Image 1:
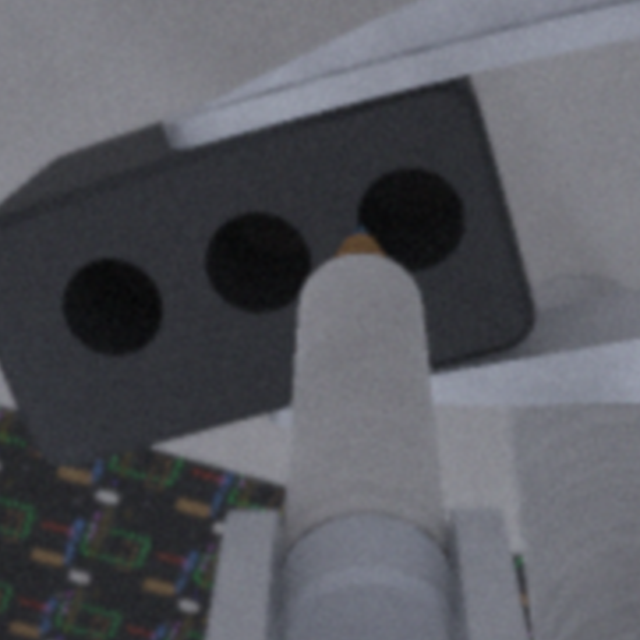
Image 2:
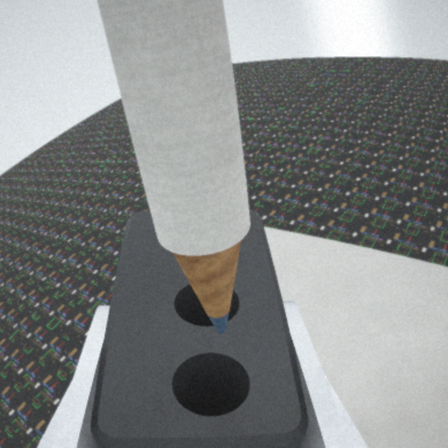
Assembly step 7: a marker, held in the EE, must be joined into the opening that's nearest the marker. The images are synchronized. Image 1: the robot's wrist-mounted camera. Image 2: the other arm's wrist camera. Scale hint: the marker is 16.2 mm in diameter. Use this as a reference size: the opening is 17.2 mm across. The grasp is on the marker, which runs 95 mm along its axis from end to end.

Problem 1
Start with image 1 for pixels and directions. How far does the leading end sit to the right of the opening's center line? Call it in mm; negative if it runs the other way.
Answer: -8

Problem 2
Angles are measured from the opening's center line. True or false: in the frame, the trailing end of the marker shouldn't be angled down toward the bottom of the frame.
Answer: True

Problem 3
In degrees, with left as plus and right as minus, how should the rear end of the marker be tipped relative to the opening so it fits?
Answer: +3°

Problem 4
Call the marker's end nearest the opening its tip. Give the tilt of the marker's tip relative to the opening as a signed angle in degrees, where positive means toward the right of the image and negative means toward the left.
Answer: -3°

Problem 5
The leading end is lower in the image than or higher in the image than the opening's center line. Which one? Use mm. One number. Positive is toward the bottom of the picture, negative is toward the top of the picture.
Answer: 0
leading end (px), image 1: [359, 231]
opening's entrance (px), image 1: [411, 219]
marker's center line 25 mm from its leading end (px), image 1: [360, 302]
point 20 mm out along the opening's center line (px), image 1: [411, 254]
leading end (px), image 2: [221, 331]
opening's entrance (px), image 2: [211, 382]
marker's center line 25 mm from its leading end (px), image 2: [205, 236]
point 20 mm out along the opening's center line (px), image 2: [211, 320]
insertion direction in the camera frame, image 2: [0.02, 0.71, 0.70]
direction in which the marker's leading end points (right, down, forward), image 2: [0.15, 0.70, 0.70]
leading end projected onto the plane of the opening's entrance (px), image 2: [220, 356]
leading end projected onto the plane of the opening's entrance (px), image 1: [361, 217]
